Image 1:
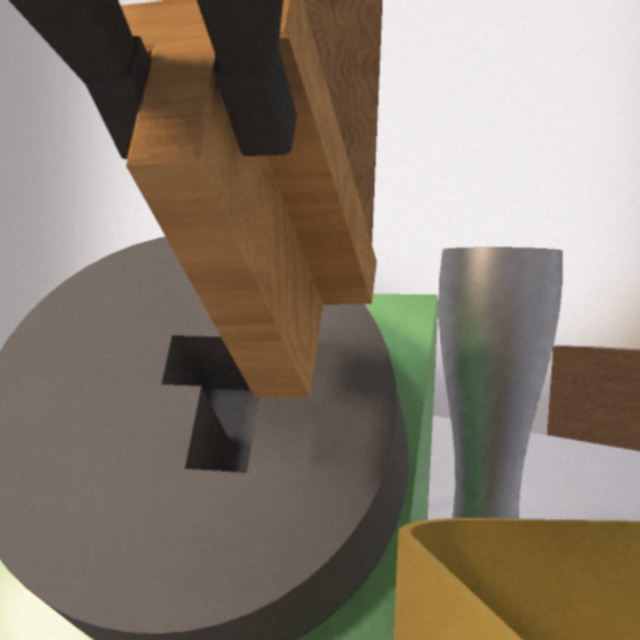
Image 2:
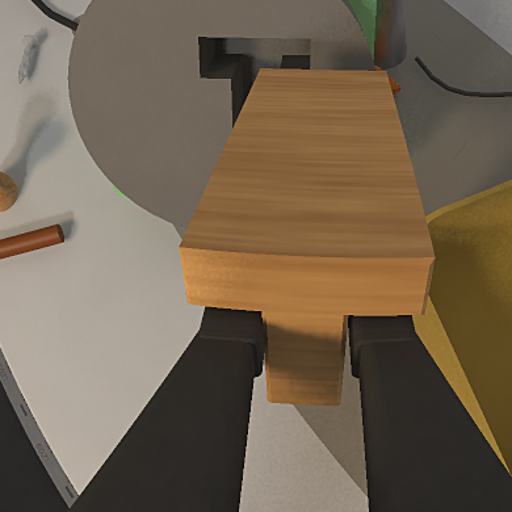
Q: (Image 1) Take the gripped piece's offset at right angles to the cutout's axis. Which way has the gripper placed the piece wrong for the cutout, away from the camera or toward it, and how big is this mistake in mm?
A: Toward the camera, 10.4 mm.
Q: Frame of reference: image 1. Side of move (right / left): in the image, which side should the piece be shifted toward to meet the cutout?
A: Left
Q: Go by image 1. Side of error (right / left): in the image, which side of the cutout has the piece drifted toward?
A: Right
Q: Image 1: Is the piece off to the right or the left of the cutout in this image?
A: The right
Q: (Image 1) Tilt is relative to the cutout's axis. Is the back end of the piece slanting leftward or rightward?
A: It slants leftward.
